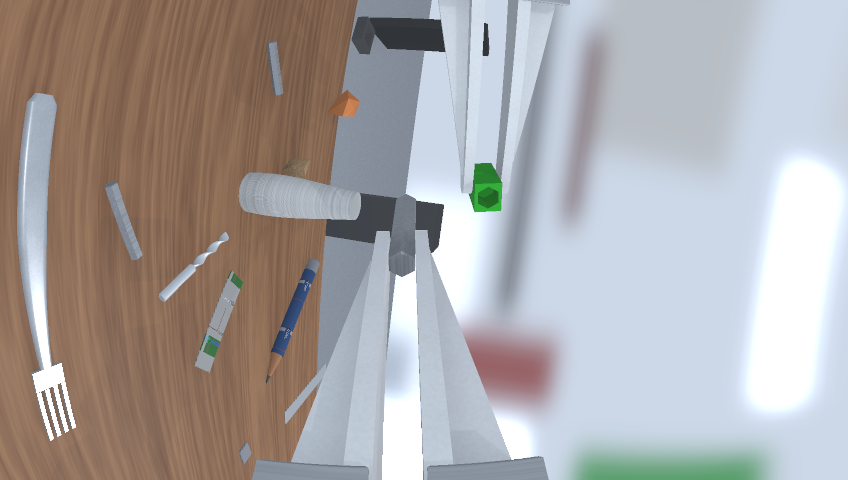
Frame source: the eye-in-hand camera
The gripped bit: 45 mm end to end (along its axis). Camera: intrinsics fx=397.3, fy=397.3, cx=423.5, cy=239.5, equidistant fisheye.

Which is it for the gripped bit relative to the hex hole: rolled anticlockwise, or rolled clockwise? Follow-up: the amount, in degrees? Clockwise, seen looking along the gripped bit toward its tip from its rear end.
2 degrees clockwise
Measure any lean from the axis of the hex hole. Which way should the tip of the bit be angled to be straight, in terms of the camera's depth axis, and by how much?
Toward the camera, 3°
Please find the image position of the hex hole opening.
[488, 197]
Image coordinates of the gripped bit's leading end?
[406, 203]
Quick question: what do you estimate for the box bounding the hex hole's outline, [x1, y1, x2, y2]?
[477, 187, 498, 208]
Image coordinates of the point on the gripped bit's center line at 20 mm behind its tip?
[404, 226]
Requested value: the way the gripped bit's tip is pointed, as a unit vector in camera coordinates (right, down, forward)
[-0.01, -0.45, 0.89]
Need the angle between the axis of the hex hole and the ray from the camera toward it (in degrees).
26
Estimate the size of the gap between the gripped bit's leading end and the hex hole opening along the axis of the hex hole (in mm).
0.6
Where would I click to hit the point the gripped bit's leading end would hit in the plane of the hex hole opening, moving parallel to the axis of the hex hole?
[406, 202]
